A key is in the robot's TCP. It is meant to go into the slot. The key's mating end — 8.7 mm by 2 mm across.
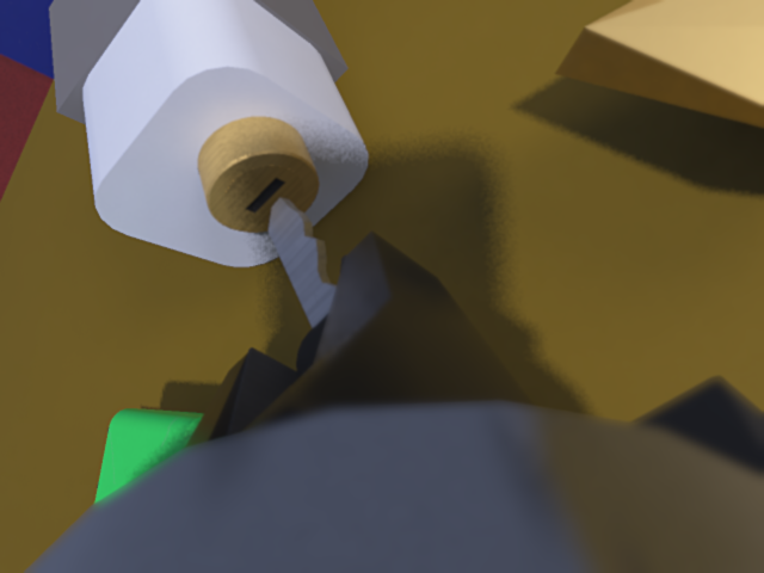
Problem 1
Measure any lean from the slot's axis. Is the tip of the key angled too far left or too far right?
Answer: Too far left

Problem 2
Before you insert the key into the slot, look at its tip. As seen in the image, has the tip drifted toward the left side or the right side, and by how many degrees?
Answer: The left side, 5 degrees

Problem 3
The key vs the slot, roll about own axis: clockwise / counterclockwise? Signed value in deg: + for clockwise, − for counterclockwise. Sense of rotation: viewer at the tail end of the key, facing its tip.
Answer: -5

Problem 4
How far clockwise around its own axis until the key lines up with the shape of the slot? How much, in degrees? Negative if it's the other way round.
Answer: 5

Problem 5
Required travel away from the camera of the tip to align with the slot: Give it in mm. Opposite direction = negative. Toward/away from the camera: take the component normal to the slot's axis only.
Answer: 3.3

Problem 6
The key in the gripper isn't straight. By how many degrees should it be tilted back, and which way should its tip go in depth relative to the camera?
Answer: 5°, tip away from the camera

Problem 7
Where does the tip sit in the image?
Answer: (280, 203)

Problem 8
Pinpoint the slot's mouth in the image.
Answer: (265, 195)

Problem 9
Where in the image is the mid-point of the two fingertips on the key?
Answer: (326, 324)

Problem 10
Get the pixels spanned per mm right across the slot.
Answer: 5.5

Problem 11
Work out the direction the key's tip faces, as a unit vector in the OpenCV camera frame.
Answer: [-0.43, -0.79, 0.43]

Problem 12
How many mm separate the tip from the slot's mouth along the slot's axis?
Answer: 5.9 mm

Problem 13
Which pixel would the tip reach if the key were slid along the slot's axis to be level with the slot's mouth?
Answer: (272, 180)

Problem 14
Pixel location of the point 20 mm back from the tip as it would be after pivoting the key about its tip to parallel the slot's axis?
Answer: (311, 293)
